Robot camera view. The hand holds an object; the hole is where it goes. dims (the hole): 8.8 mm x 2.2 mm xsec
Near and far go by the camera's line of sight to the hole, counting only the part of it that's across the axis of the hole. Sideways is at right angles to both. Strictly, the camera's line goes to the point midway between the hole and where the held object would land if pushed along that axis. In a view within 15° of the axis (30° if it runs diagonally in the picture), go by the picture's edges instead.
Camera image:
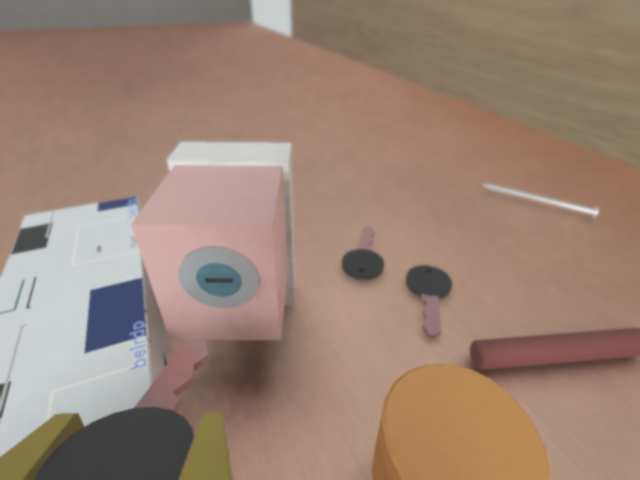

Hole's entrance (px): (219, 280)
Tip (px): (201, 344)
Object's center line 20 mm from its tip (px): (166, 395)
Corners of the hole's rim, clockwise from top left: (204, 277), (232, 277), (233, 282), (205, 282)
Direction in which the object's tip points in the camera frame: [0.06, -0.27, 0.96]
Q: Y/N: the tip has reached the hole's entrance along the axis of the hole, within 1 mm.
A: No
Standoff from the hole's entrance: 25.1 mm
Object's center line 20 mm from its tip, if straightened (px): (177, 418)
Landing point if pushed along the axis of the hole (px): (221, 280)
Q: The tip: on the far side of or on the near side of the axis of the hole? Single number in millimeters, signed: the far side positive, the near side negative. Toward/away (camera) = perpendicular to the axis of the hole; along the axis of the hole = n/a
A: -0.4
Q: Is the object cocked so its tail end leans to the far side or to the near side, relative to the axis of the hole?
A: Near side
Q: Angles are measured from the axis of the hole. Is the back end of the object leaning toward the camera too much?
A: Yes
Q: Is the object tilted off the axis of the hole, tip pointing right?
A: Yes
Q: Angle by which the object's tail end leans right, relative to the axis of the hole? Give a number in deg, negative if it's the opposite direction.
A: -10
